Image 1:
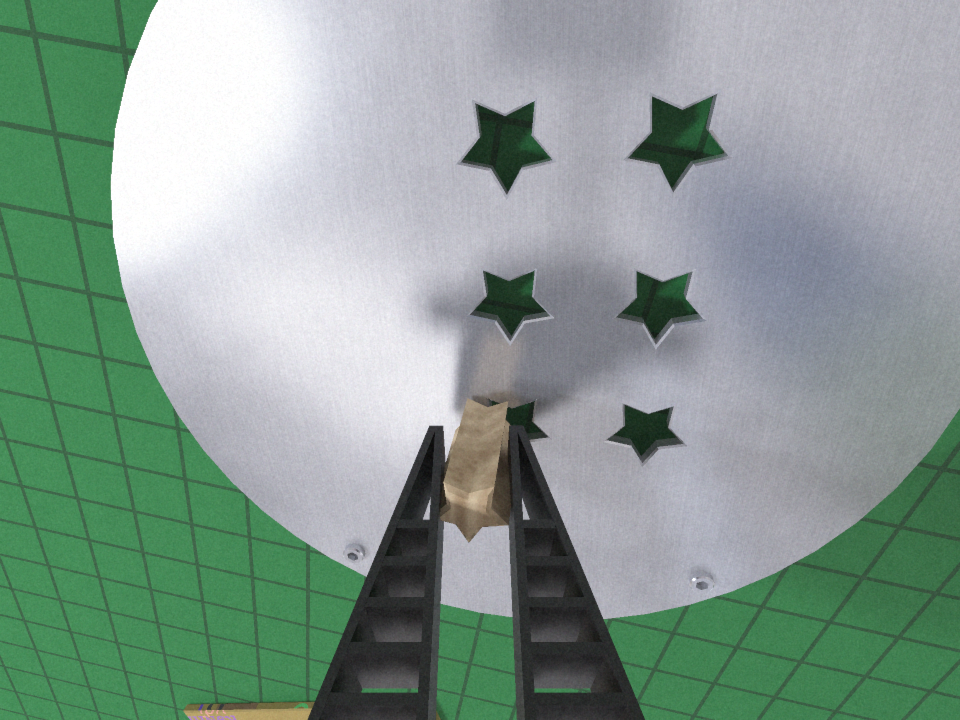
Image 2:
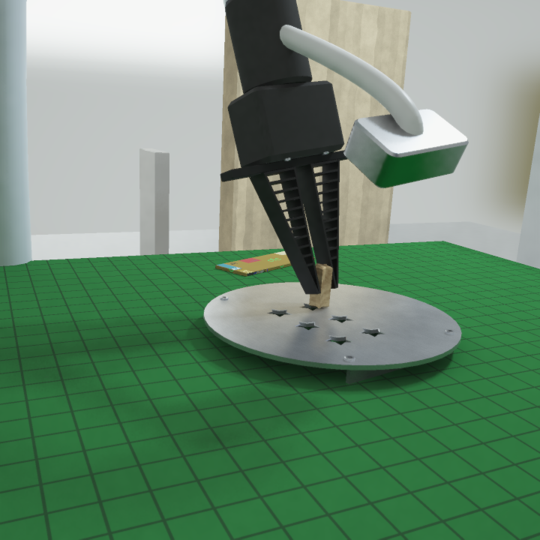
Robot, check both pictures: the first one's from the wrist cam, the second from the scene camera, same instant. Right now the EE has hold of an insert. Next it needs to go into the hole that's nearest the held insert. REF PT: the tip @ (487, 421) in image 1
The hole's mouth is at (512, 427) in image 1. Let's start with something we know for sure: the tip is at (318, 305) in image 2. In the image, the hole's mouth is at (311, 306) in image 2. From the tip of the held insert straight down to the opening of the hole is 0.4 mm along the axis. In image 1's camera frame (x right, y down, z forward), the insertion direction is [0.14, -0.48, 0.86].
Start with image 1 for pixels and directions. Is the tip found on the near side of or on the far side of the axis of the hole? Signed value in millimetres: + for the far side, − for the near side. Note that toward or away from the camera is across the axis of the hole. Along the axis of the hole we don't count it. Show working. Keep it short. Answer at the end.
Image 1: tip at (487, 421), hole at (512, 427)
Image 2: tip at (318, 305), hole at (311, 306)
Let g be the gap along the axis, d the offset away from image 1's camera, and s the offset to the right in image 1
s ≈ -5.9 mm
In image 1 it looks -0.5 mm out along the axis: 0.59 g + 0.81 d + 0.03 s = -0.5
In image 2 it looks 1.1 mm out along the axis: 0.96 g + 0.25 d - 0.15 s = 1.1
Solving: g = 0.4 mm, d = -0.7 mm
Final answer: -0.7
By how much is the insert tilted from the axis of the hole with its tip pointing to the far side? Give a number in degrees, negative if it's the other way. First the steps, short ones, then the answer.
If it were straight, the insert would be seen about 36° from end-on
It's seen about 34° from end-on
Its tail end leans 36 - 34 = 2° to the near side, so its tip points to the far side
Final answer: 2
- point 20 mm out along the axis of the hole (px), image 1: (503, 484)
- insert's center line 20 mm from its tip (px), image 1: (476, 474)
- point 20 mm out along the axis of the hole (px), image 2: (313, 281)
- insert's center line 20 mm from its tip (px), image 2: (321, 280)
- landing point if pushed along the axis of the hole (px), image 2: (318, 306)
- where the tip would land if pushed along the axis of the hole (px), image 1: (488, 420)
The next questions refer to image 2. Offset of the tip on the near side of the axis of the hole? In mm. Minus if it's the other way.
-2.5
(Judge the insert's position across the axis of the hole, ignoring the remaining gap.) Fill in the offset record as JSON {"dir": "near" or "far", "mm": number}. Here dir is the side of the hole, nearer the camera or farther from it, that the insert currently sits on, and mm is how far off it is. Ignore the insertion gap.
{"dir": "far", "mm": 2.5}
